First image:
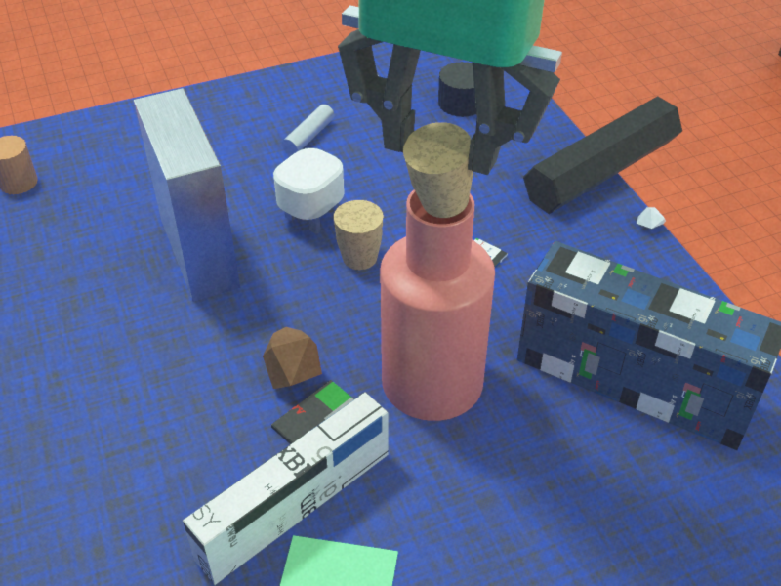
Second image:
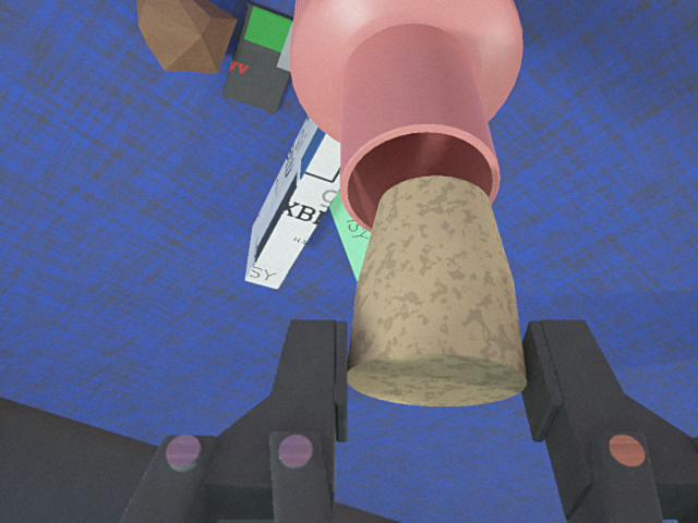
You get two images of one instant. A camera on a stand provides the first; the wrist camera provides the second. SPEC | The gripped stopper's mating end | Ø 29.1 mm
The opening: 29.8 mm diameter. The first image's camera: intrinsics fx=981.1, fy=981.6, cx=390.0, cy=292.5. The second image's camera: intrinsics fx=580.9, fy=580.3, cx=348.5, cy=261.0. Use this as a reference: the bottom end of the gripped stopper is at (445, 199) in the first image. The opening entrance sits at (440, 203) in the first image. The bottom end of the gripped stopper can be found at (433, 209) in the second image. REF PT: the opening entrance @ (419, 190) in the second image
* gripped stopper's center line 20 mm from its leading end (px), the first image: (441, 171)
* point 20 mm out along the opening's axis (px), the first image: (442, 170)
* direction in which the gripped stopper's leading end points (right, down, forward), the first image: [0.14, 0.56, 0.82]
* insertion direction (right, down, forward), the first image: [0.00, 0.69, 0.72]
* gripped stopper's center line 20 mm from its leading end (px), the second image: (433, 299)
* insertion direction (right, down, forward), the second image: [0.00, -0.77, 0.64]
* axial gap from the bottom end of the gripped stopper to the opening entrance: 4 mm
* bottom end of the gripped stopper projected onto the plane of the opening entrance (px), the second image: (431, 194)
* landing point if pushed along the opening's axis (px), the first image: (444, 206)
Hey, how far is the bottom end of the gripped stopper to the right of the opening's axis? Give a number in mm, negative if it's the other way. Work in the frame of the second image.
2
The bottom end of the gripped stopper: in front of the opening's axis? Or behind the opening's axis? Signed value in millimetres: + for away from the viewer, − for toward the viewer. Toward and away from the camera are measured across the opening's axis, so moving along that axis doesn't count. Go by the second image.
2
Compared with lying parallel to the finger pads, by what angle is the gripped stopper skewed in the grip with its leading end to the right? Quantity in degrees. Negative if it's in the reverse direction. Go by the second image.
4
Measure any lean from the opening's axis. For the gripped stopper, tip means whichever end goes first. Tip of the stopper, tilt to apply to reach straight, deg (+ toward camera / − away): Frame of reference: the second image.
-11°
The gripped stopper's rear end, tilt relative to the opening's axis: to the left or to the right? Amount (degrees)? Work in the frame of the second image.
6° left
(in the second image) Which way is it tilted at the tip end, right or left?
right
